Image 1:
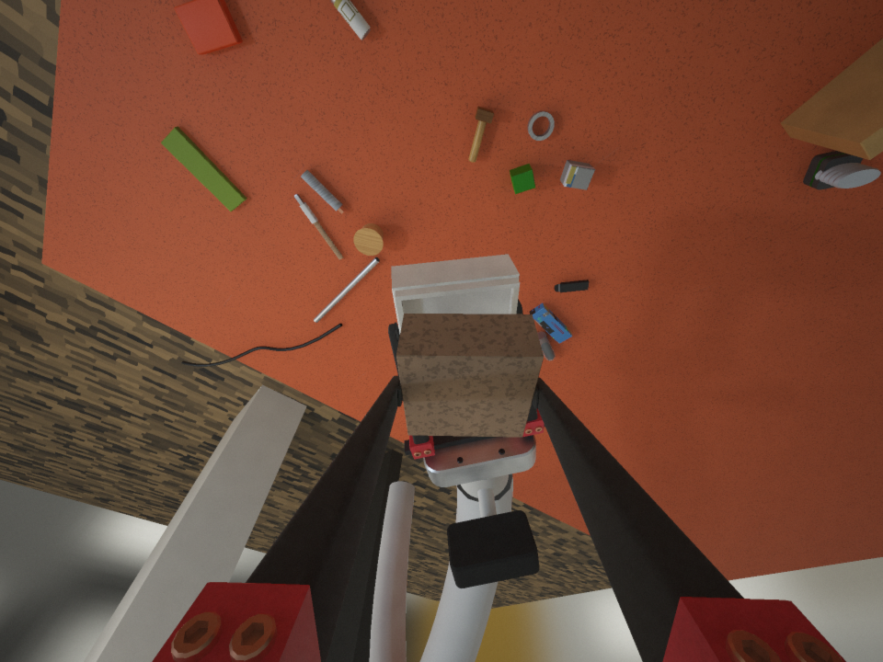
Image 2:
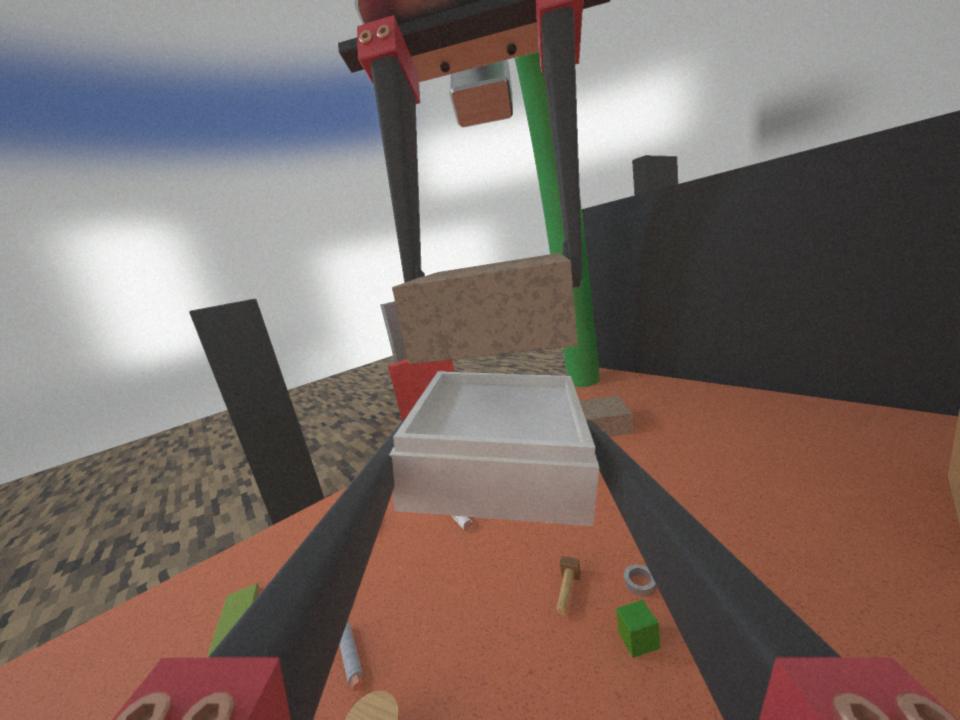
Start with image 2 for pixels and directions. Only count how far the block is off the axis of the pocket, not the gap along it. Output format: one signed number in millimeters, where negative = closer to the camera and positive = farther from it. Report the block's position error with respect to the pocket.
9
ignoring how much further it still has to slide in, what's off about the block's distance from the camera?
it's too far
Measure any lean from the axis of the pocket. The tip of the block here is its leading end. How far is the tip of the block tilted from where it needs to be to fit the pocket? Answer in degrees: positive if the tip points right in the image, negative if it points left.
+9°
